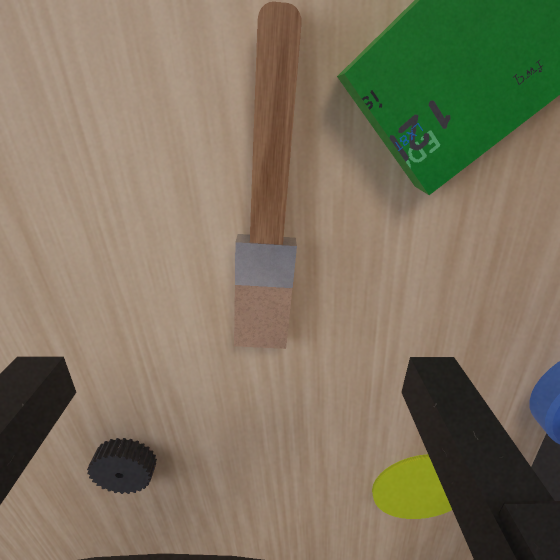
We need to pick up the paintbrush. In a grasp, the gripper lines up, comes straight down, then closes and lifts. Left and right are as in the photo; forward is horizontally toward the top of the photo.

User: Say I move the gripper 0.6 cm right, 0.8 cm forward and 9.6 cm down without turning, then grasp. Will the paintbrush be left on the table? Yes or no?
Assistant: No

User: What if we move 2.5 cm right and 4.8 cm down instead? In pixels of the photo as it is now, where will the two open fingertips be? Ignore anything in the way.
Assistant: [190, 292] and [425, 294]

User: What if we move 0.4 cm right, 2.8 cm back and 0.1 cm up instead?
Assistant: [105, 436] and [401, 436]
